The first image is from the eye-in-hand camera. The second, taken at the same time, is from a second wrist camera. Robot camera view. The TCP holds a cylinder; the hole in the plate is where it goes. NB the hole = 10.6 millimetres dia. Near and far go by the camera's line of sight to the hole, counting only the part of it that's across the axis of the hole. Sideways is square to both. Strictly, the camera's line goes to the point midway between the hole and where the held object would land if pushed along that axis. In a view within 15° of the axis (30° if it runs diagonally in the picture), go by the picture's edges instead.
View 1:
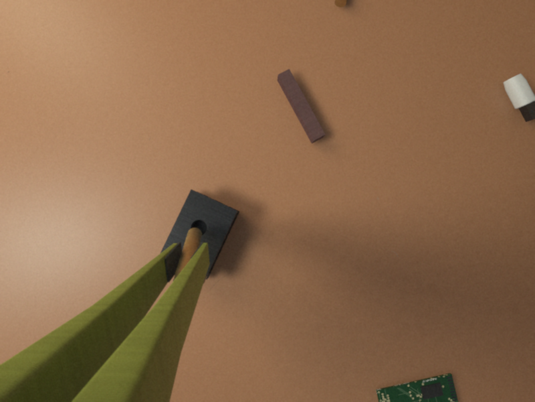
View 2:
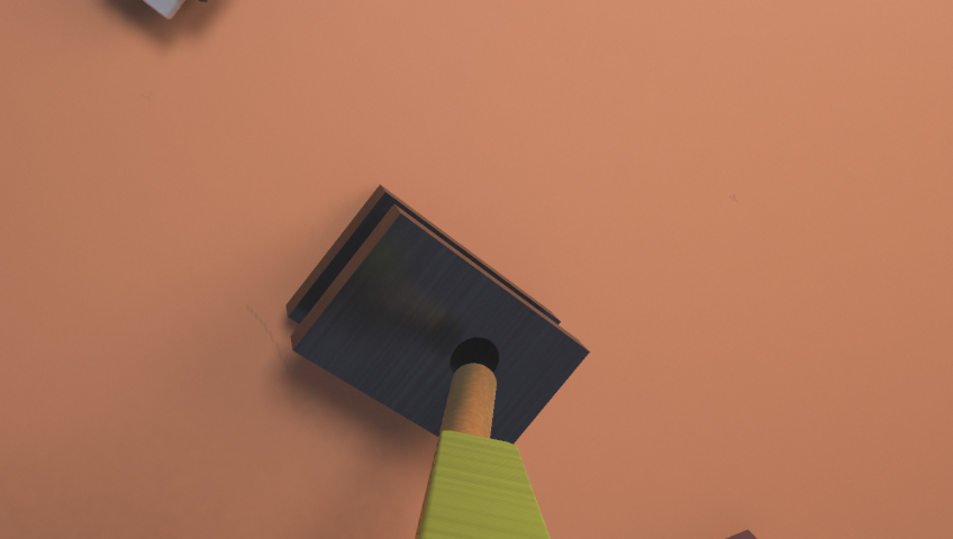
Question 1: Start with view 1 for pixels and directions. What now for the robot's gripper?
Swing the cylinder's back end 7° left and 20° up in the image, pivoting on its tip. Shift the cylinder 3.5 mm up in the image. Then guide it straight in.
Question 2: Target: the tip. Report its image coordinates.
(194, 234)
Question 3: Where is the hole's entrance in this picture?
(198, 227)
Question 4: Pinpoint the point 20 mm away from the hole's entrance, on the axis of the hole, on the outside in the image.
(191, 229)
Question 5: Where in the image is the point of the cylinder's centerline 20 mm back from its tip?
(191, 248)
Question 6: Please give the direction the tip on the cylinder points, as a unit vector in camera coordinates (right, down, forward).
[-0.13, -0.29, 0.95]
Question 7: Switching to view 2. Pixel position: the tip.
(474, 383)
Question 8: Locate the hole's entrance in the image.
(474, 360)
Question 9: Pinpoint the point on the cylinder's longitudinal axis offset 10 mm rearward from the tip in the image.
(469, 410)
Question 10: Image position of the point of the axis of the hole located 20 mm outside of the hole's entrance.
(504, 408)
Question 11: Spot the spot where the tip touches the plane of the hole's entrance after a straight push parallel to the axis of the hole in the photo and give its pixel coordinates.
(459, 358)
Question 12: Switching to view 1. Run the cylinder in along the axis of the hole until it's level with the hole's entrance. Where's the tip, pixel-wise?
(198, 233)
